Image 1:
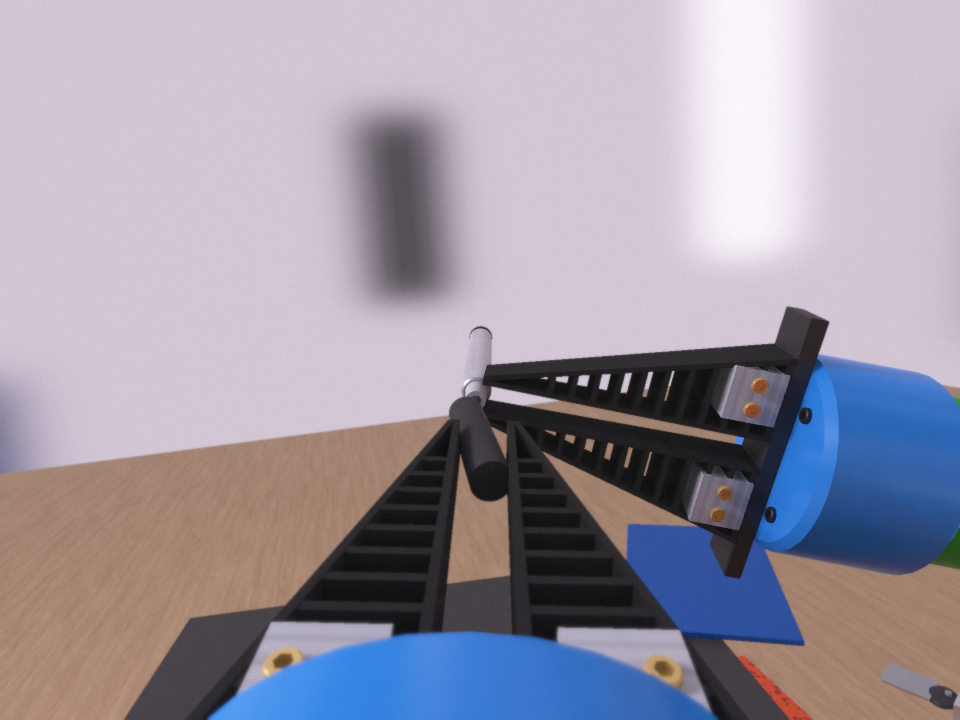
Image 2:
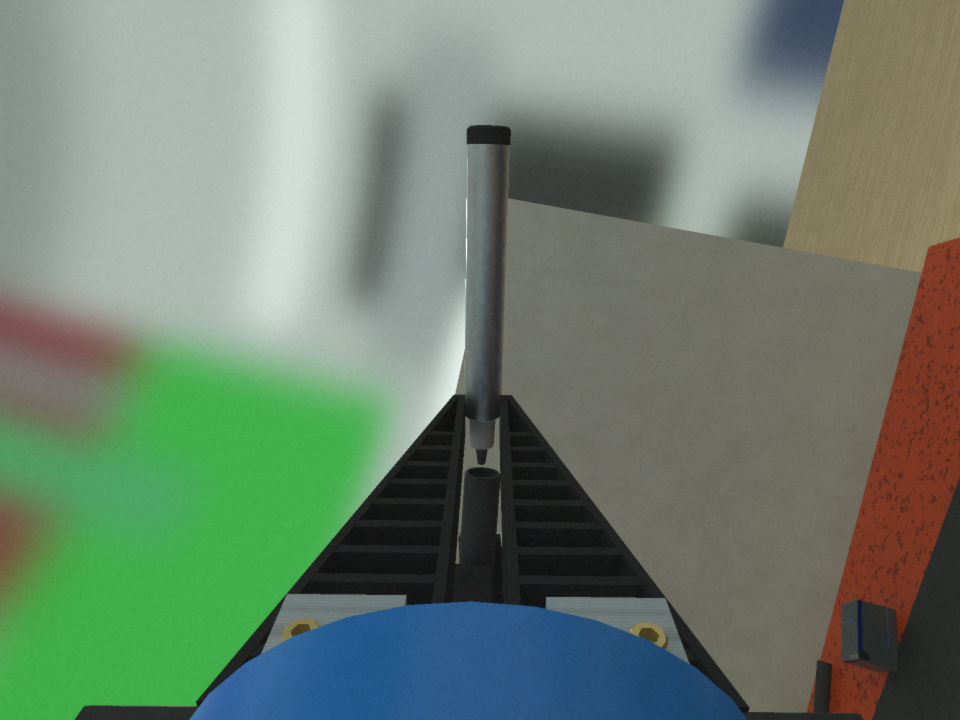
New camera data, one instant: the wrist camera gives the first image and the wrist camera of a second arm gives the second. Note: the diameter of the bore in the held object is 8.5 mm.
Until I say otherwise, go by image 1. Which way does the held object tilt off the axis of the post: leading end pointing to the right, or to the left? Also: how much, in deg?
left, 10°
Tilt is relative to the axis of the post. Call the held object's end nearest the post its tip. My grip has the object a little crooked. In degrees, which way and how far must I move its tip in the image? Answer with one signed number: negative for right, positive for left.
-10°
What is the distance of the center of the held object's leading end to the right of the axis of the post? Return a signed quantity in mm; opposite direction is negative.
-3
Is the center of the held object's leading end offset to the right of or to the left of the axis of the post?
left
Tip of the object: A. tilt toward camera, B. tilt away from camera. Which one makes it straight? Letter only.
A
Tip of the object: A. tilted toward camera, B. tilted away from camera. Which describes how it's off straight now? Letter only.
B
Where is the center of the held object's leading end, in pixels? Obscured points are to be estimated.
(465, 412)
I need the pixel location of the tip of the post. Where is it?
(475, 407)
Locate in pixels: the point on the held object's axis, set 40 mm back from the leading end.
(487, 471)
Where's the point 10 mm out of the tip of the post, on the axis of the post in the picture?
(474, 419)
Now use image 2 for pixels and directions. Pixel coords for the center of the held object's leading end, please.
(482, 472)
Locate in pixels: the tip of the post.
(481, 463)
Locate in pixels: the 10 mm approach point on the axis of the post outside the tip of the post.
(480, 495)
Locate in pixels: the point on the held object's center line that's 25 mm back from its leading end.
(477, 556)
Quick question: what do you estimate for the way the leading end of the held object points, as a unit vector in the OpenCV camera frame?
[0.07, -0.99, -0.12]
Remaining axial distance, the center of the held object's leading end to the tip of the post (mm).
4 mm
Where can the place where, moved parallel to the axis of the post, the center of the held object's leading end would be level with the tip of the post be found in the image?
(483, 458)
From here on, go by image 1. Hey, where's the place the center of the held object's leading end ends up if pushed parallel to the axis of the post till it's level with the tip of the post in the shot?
(466, 407)
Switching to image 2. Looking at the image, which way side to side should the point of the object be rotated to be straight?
Left
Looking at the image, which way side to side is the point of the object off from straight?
Right
